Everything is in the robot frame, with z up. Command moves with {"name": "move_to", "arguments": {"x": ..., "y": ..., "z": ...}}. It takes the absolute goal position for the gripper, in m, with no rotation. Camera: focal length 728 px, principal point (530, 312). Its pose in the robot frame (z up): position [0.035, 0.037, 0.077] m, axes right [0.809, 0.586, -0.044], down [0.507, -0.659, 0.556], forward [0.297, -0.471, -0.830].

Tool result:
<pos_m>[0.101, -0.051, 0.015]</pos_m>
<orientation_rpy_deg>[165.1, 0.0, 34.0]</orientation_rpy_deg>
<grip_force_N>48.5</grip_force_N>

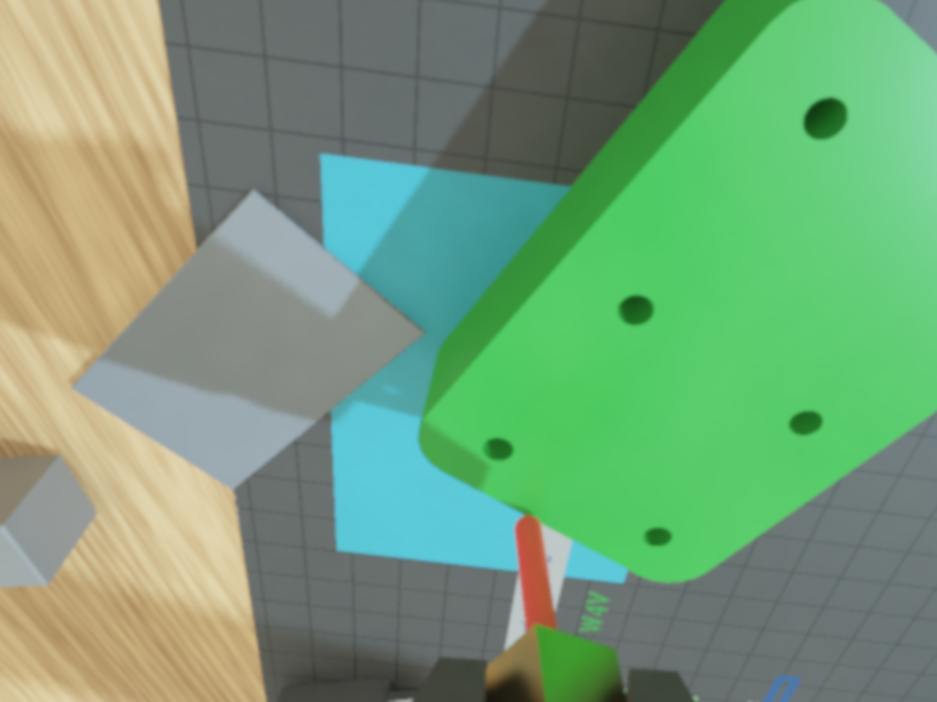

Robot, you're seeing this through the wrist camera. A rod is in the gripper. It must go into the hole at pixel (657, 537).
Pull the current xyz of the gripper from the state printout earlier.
[0.101, -0.051, 0.015]
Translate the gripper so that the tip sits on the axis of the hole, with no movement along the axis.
{"name": "move_to", "arguments": {"x": 0.124, "y": -0.040, "z": 0.015}}
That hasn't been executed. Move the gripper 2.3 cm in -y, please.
{"name": "move_to", "arguments": {"x": 0.101, "y": -0.074, "z": 0.015}}
